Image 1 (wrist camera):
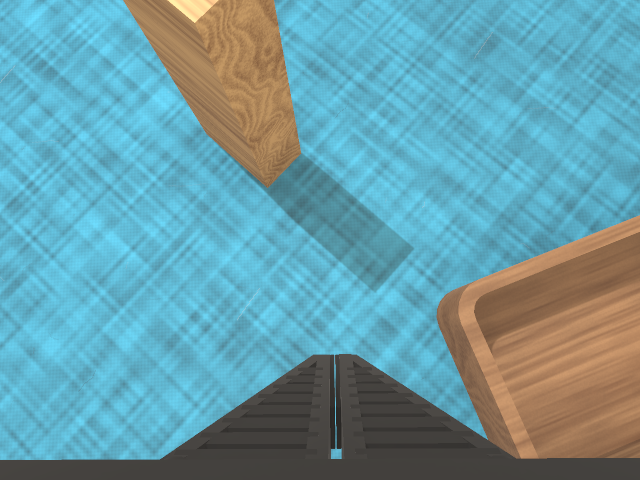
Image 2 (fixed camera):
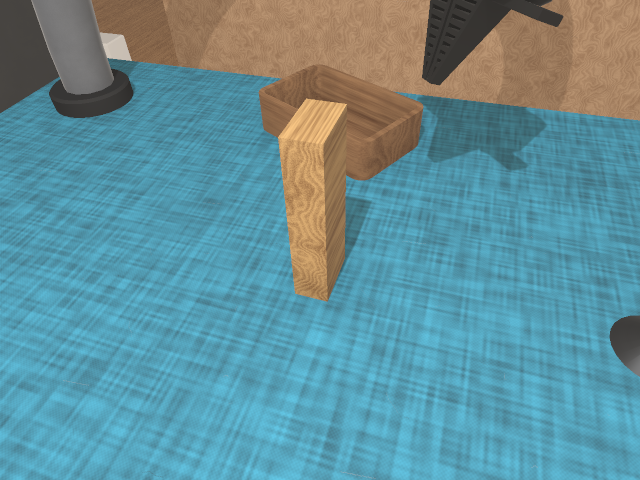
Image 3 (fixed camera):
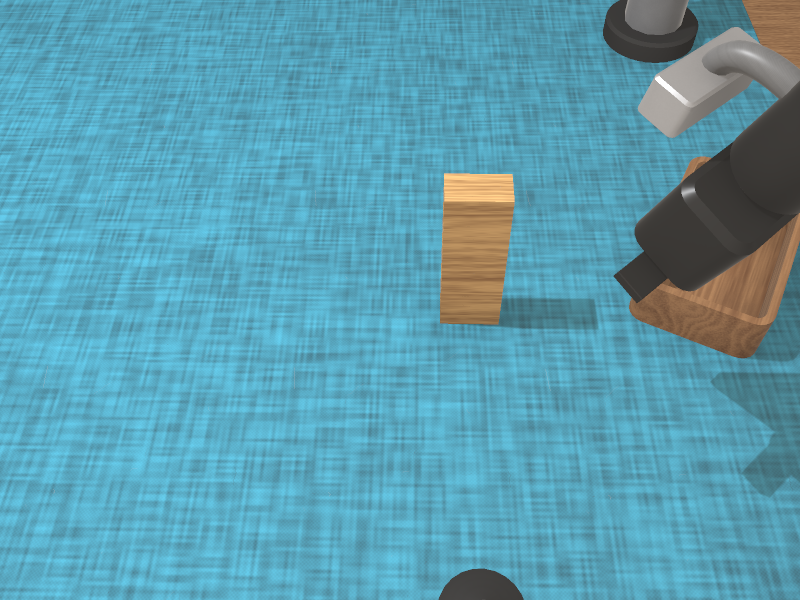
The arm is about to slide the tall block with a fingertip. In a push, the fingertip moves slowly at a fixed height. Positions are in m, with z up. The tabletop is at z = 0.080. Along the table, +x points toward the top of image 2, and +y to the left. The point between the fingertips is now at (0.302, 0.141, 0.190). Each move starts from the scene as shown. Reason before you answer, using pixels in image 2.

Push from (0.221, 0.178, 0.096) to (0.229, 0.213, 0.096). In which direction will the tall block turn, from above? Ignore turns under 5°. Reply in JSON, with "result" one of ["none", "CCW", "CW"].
Center of mass: (317, 209)
Path: (378, 262) to (329, 254)
Looking along the push, its line passes 0.008 m right of the center of mass.
Pushing on the right turns it counterclockwise.
Answer: {"result": "CCW"}

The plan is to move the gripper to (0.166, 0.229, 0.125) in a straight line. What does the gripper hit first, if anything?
Path of the gripper's tip: (430, 81) to (304, 298)
Height above the table: 0.110 m to 0.045 m
After 0.115 m, the body of the gripper hits the tall block at (346, 104).
Answer: The tall block
